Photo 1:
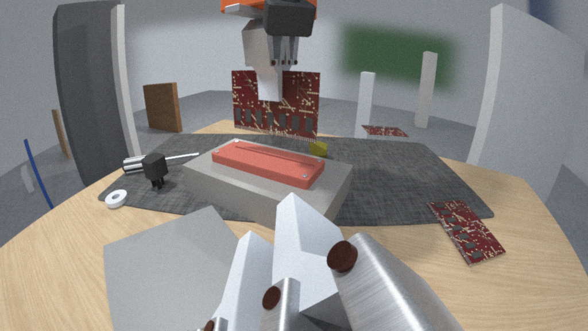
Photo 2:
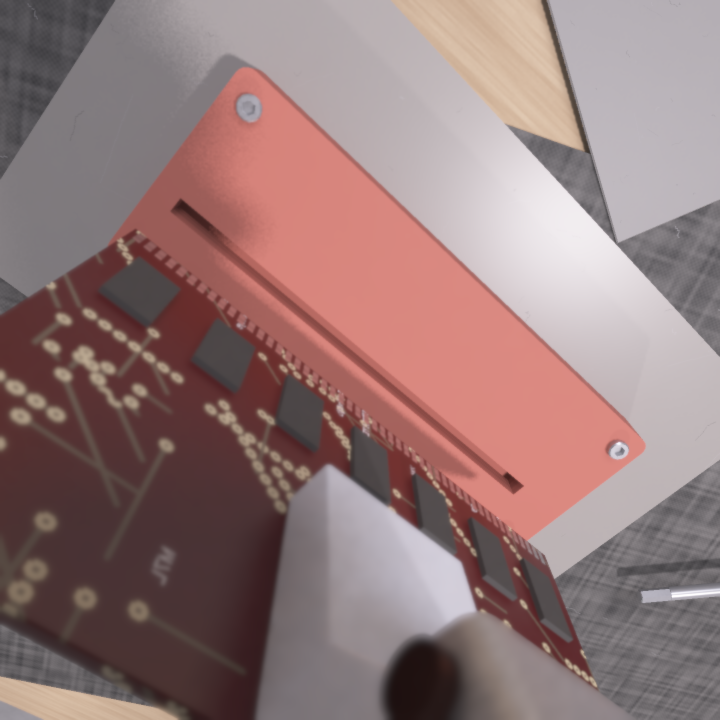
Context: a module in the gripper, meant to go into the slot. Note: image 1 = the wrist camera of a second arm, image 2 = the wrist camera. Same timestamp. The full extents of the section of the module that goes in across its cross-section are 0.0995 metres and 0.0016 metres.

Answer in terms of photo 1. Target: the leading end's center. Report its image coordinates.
(271, 134)
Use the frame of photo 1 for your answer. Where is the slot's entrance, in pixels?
(270, 155)
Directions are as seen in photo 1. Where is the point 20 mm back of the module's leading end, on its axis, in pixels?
(271, 115)
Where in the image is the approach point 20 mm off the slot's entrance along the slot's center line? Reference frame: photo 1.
(270, 137)
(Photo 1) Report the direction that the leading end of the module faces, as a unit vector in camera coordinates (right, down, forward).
[-0.02, 0.89, 0.46]
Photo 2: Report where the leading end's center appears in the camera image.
(364, 415)
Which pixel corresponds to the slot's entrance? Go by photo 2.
(366, 363)
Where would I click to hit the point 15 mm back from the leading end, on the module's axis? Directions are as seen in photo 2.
(365, 462)
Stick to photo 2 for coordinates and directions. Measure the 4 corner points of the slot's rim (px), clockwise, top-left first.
(184, 201), (522, 484), (511, 492), (173, 214)
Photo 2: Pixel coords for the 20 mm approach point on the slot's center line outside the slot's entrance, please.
(367, 407)
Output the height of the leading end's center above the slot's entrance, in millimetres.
24.0
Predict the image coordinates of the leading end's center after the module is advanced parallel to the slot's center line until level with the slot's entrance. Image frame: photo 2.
(363, 360)
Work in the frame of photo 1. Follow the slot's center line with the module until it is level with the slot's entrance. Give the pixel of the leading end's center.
(271, 155)
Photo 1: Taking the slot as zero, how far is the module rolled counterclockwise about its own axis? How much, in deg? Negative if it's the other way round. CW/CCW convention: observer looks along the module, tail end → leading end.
0
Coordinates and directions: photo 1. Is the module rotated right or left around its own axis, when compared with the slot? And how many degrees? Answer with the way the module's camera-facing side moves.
0°
